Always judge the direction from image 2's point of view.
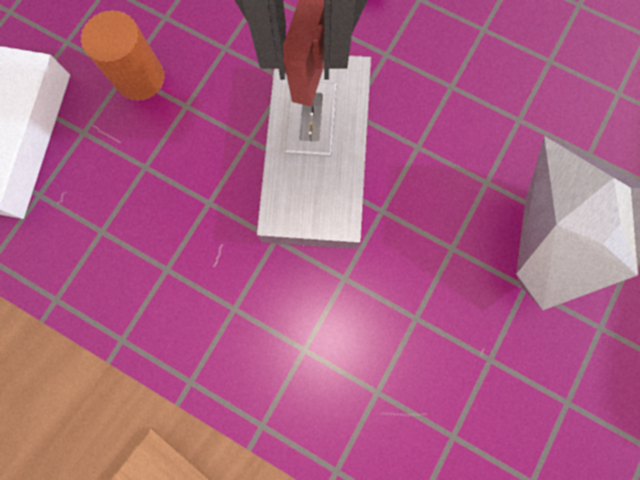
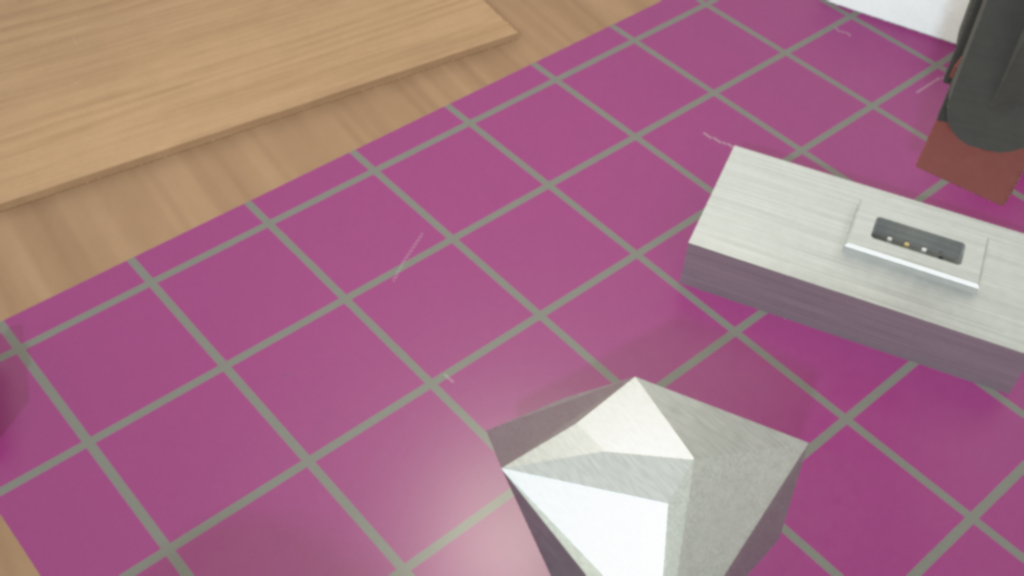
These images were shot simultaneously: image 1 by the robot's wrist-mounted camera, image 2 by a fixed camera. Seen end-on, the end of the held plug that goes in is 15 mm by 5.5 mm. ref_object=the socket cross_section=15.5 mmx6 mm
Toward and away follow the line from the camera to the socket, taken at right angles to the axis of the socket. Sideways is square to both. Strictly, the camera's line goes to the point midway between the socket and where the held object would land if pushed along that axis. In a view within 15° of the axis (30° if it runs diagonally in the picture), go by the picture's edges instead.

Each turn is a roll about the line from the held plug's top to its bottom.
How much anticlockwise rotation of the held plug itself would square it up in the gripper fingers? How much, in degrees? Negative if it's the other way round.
16
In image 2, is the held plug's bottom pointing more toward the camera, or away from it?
Away
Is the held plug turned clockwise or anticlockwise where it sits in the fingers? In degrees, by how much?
16° clockwise
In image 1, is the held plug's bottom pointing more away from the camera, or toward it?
Away
